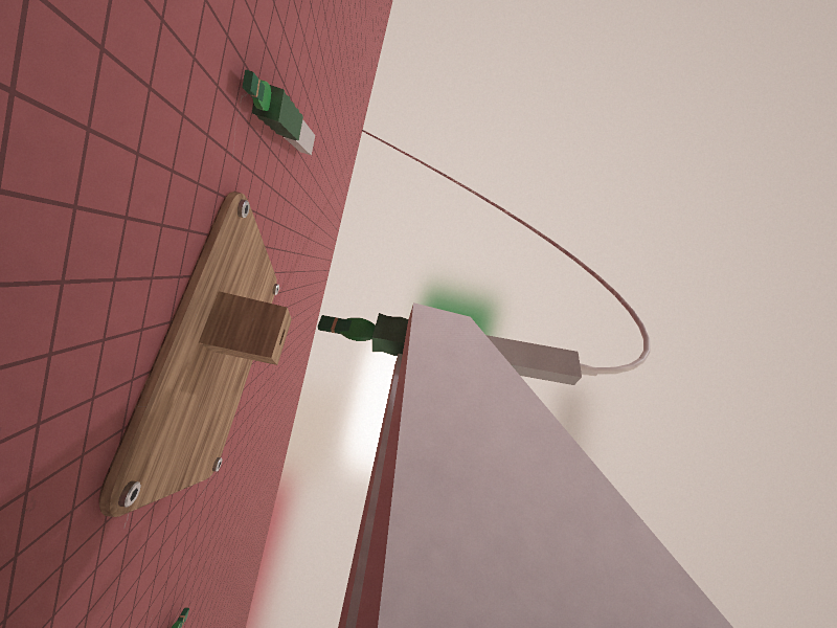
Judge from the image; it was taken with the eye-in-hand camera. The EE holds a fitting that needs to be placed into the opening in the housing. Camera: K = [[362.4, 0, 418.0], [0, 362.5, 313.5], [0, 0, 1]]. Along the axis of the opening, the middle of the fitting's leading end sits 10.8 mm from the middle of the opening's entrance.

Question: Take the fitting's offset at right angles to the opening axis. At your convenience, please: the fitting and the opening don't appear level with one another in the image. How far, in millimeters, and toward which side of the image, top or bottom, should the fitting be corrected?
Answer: Toward the bottom, 6.9 mm

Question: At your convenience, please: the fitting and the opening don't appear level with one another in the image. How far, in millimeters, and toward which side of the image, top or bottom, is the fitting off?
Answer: Toward the top, 6.9 mm

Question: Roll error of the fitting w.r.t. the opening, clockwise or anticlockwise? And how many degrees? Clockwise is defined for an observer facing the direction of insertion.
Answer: Unclear from this view: somewhere between 42.0° clockwise and 10.0° clockwise. A closer look or another angle would help.

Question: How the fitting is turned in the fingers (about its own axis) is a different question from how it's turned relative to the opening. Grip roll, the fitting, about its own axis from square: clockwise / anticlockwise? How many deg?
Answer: Hard to tell from this view: probably between 2.0° anticlockwise and 34.0° anticlockwise. I'd look again from closer, or from another side.

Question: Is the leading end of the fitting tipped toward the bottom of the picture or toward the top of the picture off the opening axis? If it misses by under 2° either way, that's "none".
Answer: Down

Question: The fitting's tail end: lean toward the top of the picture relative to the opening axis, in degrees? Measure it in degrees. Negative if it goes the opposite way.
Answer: 2.5

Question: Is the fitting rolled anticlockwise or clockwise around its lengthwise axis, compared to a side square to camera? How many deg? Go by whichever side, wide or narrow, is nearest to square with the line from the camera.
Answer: Can't tell exactly from this view: somewhere between 42.0° clockwise and 9.0° clockwise. A closer look or another angle would help.

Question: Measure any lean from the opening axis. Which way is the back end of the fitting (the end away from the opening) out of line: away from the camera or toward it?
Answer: Toward it

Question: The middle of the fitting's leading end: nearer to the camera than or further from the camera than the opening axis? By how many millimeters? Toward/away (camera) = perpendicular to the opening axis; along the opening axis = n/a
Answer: 7.4 mm nearer

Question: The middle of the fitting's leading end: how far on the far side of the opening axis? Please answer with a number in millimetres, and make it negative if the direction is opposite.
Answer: -7.4

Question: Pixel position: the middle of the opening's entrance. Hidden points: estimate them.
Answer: (282, 337)

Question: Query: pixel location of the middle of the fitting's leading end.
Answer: (320, 322)

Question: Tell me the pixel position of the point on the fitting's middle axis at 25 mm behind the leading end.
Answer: (401, 337)

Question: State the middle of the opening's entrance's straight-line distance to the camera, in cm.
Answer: 12.2 cm
